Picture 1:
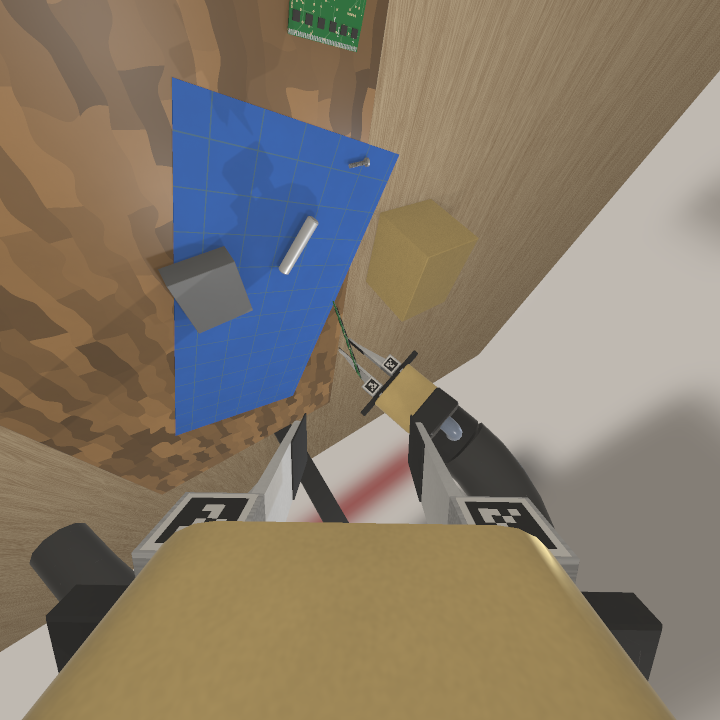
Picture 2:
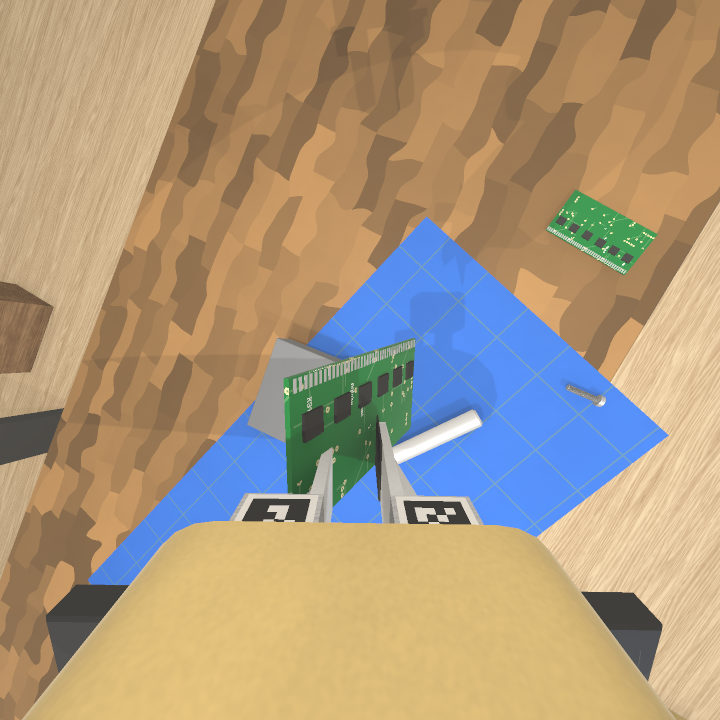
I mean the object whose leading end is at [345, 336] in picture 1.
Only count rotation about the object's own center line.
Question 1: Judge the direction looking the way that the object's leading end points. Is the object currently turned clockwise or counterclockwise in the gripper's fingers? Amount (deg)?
29.6° counterclockwise
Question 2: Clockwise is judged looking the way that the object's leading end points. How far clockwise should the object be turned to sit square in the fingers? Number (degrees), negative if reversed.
29.6
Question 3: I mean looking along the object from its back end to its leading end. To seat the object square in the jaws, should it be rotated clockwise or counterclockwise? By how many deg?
29.6° clockwise
